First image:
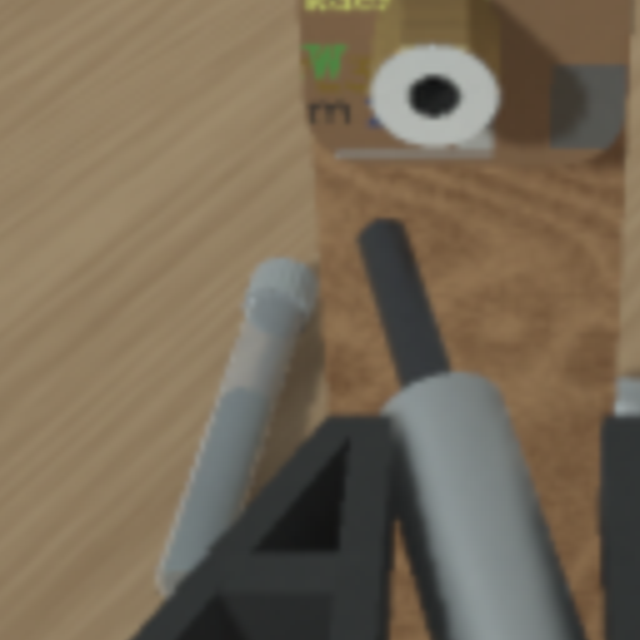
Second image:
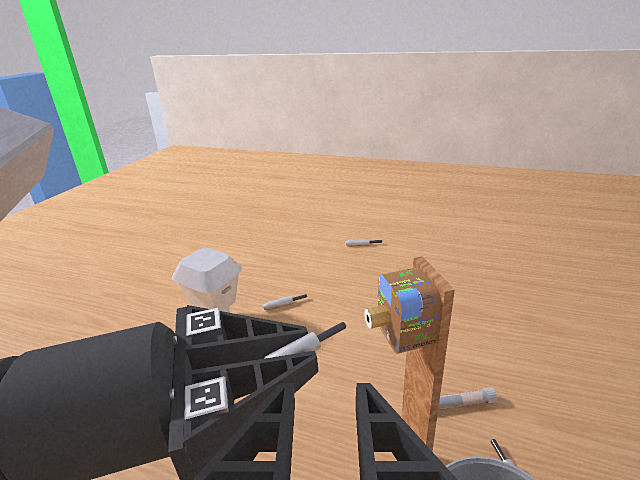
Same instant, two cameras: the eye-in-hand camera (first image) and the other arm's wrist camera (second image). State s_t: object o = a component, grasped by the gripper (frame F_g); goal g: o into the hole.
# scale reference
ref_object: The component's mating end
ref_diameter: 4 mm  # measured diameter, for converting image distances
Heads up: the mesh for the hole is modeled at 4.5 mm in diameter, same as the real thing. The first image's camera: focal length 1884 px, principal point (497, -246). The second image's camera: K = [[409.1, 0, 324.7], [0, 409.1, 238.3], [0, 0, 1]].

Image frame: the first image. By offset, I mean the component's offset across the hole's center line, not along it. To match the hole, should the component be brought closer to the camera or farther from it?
Closer

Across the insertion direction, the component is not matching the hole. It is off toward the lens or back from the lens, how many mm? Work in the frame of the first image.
Back from the lens, 4 mm.
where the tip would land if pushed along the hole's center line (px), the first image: (387, 135)
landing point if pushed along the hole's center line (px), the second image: (365, 320)

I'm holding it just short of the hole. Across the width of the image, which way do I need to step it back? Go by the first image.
To the right.
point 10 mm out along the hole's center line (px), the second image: (349, 322)
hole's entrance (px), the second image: (368, 318)
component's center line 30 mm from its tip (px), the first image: (486, 570)
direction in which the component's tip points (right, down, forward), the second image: [0.84, -0.36, 0.41]
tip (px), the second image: (344, 324)

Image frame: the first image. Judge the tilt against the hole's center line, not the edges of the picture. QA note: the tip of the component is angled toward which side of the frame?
Left
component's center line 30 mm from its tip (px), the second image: (295, 351)
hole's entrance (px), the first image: (434, 96)
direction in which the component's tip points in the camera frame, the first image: [-0.28, -0.52, 0.81]
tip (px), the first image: (379, 231)

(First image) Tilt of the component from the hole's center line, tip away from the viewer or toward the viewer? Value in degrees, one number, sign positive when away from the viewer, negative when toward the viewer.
-4

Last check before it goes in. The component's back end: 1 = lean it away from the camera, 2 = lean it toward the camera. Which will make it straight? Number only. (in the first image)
2

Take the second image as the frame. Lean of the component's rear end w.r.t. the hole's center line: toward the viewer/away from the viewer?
toward

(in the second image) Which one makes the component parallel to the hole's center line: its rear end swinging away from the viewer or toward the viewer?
away

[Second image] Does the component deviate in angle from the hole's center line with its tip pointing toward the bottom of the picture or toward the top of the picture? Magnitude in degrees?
up, 14°
